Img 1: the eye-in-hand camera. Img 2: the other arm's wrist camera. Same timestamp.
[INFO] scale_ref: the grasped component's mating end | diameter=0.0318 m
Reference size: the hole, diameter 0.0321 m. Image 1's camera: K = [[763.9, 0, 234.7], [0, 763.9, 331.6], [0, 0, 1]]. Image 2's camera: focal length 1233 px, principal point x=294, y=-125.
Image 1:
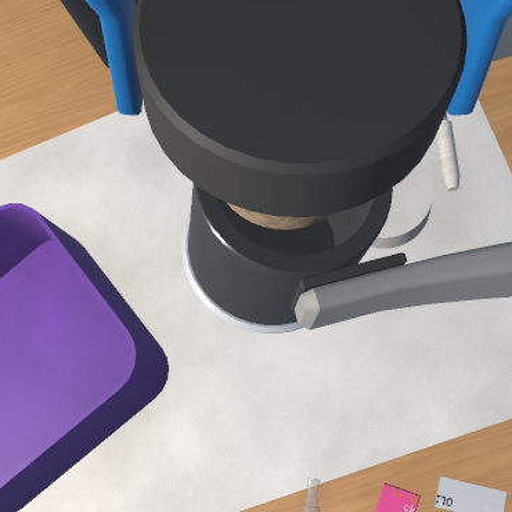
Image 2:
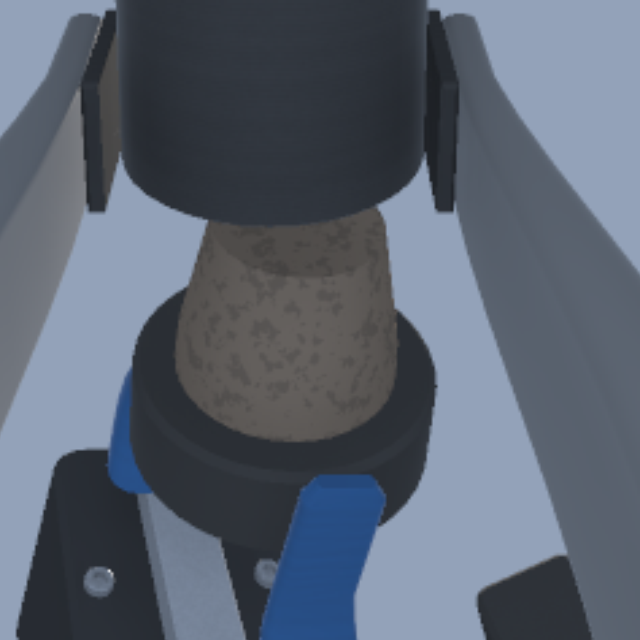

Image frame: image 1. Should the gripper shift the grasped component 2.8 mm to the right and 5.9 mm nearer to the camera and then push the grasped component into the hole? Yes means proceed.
No. That move goes the wrong way. Swing the grasped component's rear end 6 degrees to the right, pivoting on its leading end. Shift the grasped component 2.8 mm to the right and 5.9 mm further from the camera. Then push it straight in.
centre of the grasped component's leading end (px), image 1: x=283, y=166
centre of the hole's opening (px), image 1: x=294, y=178
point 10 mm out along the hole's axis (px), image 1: x=303, y=154
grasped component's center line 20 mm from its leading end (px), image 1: x=291, y=98
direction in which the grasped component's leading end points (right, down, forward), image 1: [0.00, 0.31, 0.95]
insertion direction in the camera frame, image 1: [-0.09, 0.26, 0.96]
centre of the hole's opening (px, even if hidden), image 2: x=272, y=148
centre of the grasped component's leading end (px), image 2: x=298, y=221
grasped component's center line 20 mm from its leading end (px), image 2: x=287, y=339
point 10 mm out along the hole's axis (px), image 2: x=273, y=216
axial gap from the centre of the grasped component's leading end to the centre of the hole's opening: 14.1 mm
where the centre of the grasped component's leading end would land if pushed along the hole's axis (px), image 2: x=298, y=128
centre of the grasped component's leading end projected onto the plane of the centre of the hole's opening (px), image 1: x=272, y=200

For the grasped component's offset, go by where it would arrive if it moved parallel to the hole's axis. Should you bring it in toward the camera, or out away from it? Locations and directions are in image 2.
In toward the camera

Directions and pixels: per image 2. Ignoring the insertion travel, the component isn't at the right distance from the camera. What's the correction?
Bring it closer to the camera.
